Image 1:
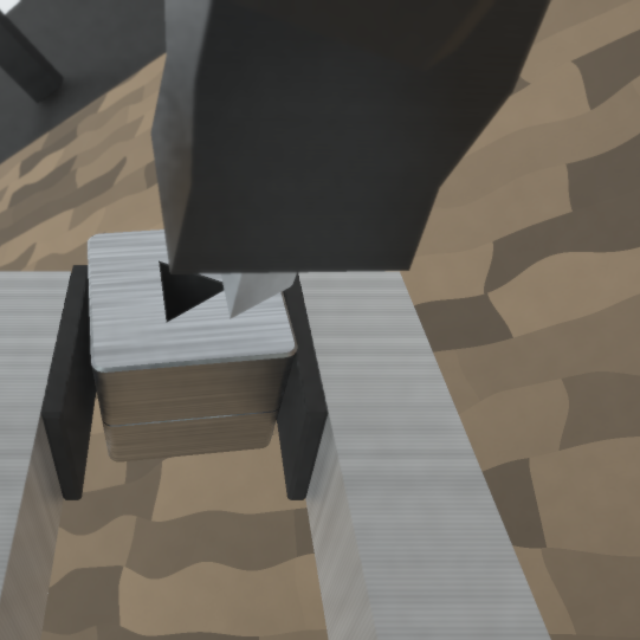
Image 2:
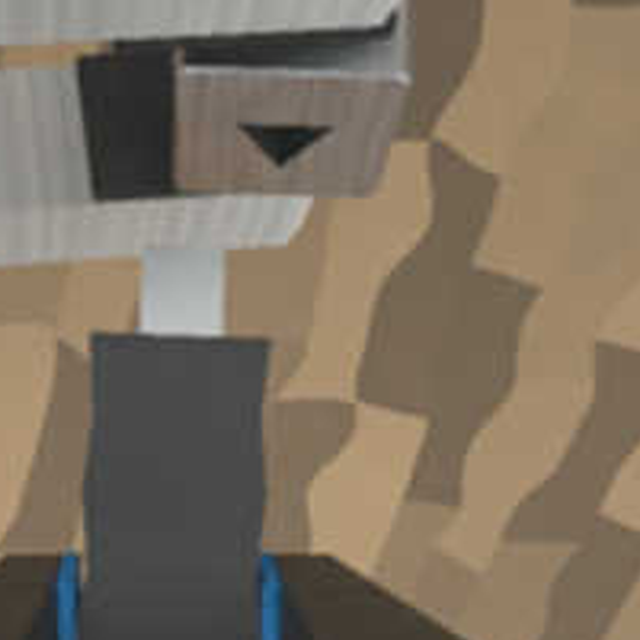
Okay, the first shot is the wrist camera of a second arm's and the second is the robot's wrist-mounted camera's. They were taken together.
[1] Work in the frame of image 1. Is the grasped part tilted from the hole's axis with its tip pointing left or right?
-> left
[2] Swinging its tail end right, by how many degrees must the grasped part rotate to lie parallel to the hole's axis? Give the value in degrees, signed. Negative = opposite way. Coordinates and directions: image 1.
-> -5
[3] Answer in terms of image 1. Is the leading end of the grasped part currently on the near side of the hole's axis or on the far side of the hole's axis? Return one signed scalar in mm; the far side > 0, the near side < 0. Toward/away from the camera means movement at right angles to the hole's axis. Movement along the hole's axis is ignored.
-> -8.6
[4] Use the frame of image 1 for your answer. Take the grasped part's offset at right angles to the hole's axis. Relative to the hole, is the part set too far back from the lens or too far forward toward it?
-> Too far forward toward the lens, 8.6 mm.
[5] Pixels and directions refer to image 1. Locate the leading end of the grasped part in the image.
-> [246, 288]
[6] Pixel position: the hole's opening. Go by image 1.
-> [186, 288]
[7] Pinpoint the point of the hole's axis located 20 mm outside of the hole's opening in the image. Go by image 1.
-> [190, 152]
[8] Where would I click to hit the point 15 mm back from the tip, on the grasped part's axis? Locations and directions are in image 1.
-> [279, 165]
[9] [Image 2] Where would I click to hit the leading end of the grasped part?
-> [184, 253]
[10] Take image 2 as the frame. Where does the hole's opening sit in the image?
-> [283, 140]
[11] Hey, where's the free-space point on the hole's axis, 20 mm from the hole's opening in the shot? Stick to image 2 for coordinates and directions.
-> [279, 323]
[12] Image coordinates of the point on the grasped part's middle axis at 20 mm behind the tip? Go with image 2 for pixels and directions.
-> [176, 441]
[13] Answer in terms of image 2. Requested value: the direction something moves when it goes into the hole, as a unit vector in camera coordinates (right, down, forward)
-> [0.03, -0.98, 0.19]
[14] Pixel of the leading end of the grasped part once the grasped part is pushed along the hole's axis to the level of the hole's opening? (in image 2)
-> [187, 160]
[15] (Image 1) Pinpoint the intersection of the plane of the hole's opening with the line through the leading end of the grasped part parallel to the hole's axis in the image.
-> [236, 349]
